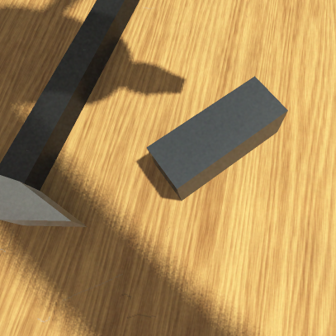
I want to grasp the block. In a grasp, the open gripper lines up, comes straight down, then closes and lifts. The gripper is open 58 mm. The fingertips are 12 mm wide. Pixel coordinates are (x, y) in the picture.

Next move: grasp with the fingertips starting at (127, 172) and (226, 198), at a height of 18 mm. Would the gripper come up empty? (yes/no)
yes
